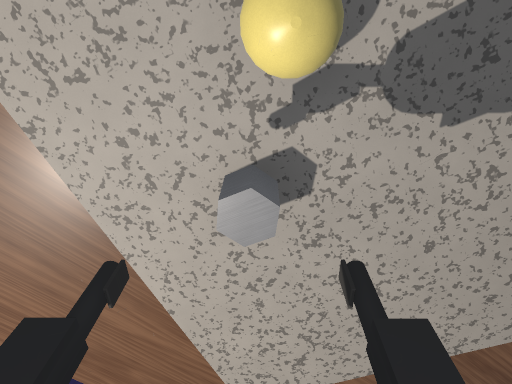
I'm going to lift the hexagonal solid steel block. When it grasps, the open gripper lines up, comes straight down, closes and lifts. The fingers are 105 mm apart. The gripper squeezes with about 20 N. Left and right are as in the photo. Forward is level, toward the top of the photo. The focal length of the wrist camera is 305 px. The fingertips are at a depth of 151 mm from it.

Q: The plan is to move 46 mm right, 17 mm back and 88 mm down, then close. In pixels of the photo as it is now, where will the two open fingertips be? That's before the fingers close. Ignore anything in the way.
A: (234, 209) and (370, 208)

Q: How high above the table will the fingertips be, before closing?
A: 29 mm

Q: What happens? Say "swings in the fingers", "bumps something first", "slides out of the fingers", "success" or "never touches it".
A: bumps something first

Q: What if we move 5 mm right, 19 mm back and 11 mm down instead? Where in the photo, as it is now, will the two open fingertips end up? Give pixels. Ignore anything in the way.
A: (150, 281) and (339, 281)

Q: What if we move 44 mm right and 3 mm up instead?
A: (215, 273) and (433, 273)
